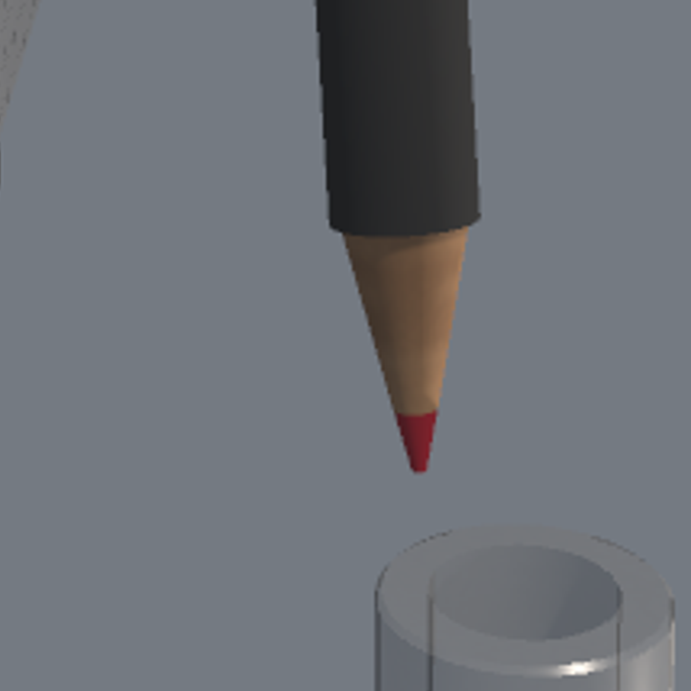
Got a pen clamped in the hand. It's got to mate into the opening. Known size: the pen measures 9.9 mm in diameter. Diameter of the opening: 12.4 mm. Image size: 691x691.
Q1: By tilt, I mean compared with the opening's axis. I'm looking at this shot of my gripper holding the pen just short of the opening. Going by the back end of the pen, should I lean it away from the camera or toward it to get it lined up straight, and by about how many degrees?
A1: Toward the camera, 6°
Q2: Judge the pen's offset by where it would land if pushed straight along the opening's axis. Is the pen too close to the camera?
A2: No.
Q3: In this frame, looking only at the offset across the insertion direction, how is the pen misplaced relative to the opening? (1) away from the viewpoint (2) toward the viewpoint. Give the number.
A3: 1
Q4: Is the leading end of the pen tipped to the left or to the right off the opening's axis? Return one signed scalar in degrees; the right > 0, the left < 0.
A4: 4
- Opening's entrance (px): [524, 590]
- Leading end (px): [419, 470]
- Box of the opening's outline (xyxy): [428, 544, 621, 640]
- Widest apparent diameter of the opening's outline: 193 px
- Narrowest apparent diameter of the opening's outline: 94 px
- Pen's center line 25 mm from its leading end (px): [396, 92]
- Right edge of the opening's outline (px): [621, 594]
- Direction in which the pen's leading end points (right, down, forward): [0.06, 1.00, 0.03]
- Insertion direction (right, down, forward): [0.00, 0.99, 0.15]
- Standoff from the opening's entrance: 6.6 mm
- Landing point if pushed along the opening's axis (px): [418, 565]
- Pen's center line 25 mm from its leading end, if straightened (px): [422, 100]
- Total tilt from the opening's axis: 8°
